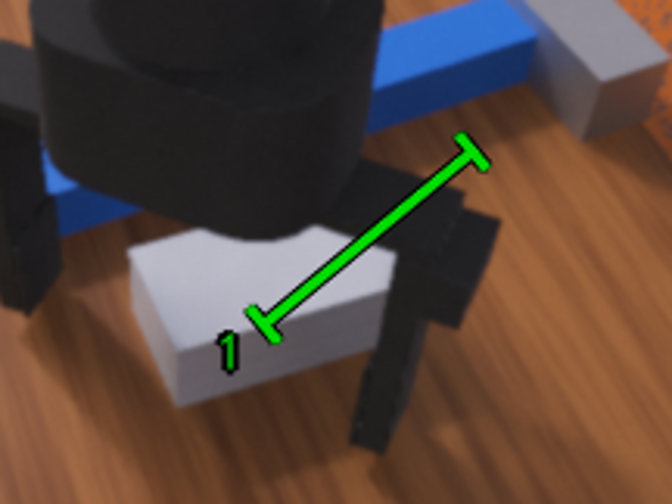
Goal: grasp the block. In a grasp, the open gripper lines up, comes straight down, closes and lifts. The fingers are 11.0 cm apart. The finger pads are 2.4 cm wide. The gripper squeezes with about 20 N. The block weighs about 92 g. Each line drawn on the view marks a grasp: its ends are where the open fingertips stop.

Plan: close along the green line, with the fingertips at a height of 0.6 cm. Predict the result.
A finger hits the block on the way in.
